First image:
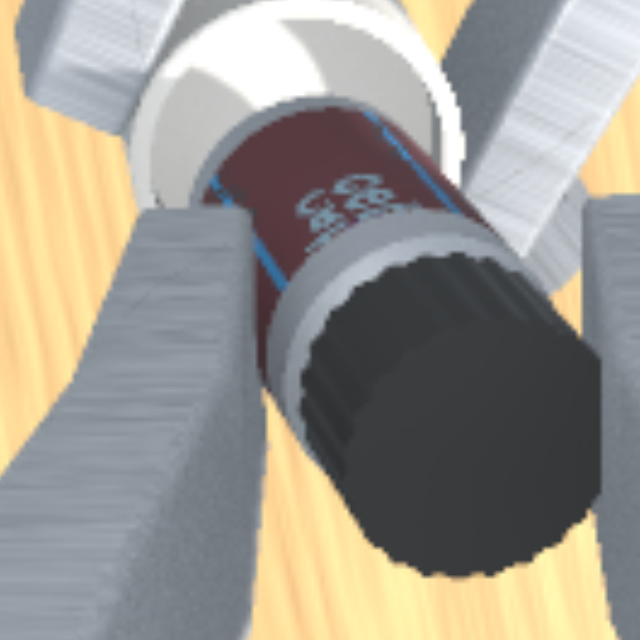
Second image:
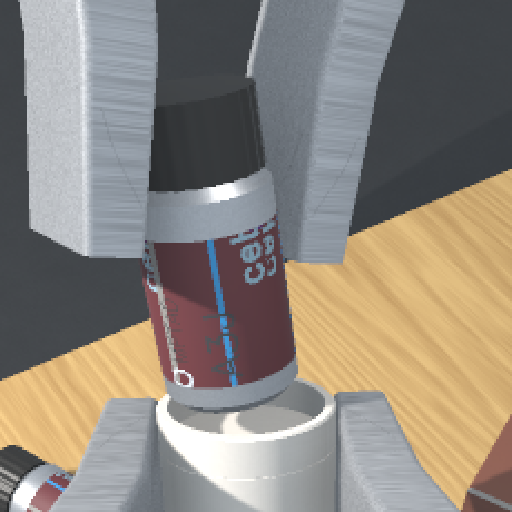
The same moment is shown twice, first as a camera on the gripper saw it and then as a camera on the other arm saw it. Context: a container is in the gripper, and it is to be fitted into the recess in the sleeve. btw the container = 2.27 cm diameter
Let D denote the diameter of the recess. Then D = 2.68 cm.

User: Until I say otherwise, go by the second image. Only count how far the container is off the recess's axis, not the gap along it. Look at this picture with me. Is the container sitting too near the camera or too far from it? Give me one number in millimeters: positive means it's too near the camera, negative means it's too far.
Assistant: -3.5 mm
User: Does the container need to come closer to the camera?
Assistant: Yes.
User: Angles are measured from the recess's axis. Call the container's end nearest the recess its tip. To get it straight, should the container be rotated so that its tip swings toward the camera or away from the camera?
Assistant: Toward the camera
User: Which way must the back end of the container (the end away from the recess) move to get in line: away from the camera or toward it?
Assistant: Away from the camera
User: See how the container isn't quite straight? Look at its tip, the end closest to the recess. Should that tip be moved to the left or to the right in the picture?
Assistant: Left
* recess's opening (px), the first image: (299, 160)
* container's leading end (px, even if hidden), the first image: (304, 207)
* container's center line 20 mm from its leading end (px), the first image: (369, 295)
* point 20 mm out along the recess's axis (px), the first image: (332, 247)
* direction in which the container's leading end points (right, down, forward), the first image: [-0.35, -0.44, 0.83]
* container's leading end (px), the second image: (233, 388)
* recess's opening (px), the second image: (246, 403)
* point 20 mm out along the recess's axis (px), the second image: (242, 287)
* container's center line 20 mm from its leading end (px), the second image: (214, 276)
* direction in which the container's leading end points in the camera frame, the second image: [0.12, 0.85, 0.51]
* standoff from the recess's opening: 1.4 mm
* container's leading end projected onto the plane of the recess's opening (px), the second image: (234, 395)
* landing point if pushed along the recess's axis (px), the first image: (302, 201)
